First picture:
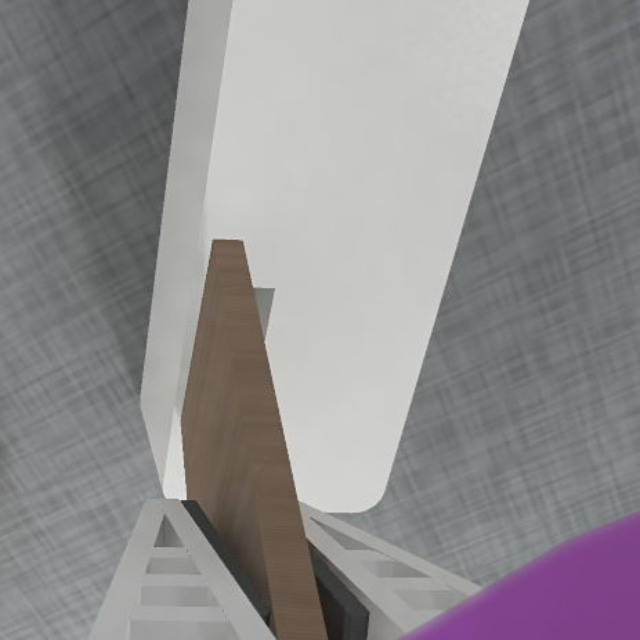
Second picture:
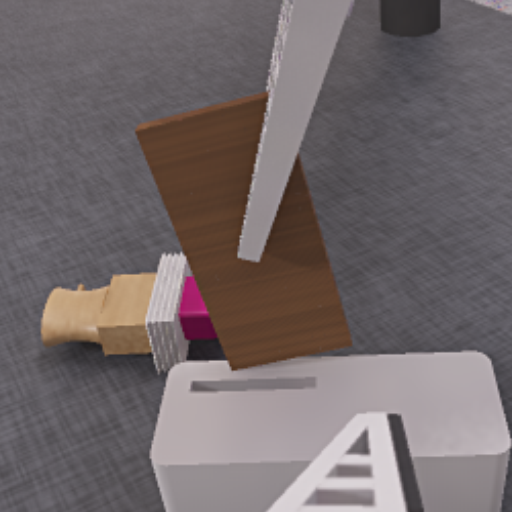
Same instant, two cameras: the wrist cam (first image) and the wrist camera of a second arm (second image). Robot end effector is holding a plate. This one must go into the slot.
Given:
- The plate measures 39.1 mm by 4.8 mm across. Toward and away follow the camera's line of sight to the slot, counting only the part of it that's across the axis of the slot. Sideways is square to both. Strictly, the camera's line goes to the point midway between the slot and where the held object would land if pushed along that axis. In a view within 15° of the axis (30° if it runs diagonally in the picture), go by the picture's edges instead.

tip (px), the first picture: [208, 337]
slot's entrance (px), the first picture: [242, 387]
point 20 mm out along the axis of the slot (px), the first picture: [270, 445]
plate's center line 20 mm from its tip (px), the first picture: [219, 413]
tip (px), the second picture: [291, 354]
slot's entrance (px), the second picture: [253, 384]
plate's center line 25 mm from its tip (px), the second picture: [269, 289]
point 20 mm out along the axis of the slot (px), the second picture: [246, 335]
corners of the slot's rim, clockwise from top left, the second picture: [191, 381], [316, 376], [316, 388], [189, 392]
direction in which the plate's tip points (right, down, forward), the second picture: [0.24, 0.80, 0.55]
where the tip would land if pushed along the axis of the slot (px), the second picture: [292, 364]
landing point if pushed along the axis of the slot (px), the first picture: [204, 327]
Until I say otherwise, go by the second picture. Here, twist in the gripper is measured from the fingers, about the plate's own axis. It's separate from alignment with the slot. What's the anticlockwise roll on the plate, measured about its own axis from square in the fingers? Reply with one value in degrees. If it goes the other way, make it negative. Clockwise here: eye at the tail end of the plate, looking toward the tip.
1
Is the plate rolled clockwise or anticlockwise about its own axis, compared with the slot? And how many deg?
1 degree anticlockwise
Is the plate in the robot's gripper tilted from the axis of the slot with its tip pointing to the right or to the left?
right
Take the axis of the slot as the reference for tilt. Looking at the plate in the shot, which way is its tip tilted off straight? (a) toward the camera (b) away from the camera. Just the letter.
a
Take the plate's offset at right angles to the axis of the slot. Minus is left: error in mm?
13.0 mm
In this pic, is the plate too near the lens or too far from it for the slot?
Too far
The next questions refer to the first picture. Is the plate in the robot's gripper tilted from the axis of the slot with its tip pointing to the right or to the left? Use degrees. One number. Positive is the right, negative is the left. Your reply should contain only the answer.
10
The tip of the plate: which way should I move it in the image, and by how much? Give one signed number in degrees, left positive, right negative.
10°
